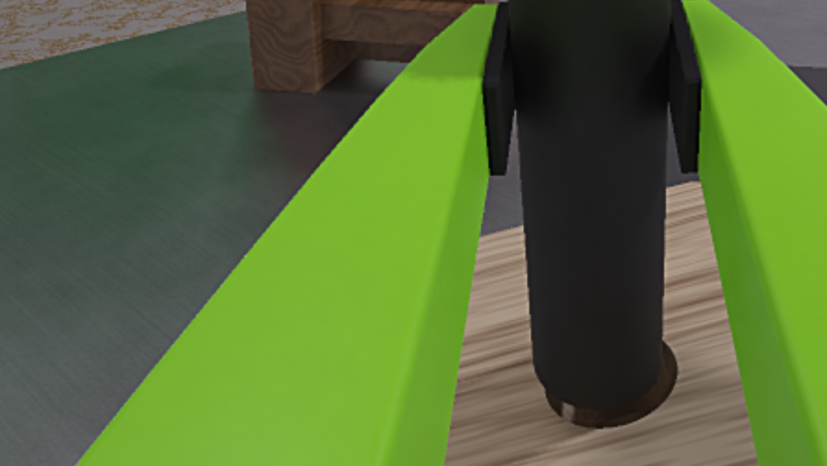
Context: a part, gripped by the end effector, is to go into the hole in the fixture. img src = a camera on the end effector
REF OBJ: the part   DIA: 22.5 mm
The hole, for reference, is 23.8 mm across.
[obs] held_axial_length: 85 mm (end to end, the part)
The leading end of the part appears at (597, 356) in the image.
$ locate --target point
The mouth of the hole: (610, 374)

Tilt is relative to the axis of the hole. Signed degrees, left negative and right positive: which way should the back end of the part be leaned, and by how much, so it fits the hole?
-9°
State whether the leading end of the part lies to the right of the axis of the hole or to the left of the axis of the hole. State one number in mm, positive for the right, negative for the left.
-1.4
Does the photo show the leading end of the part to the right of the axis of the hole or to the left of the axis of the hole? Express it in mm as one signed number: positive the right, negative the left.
-1.4
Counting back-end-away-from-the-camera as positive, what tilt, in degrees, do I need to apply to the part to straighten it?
8 degrees
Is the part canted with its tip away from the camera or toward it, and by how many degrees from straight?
Tip away from the camera, 8°
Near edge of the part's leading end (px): (608, 409)
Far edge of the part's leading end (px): (587, 309)
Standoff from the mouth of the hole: 4.4 mm
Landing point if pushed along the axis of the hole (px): (602, 375)
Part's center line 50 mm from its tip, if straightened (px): (532, 100)
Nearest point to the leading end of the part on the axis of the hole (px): (605, 354)
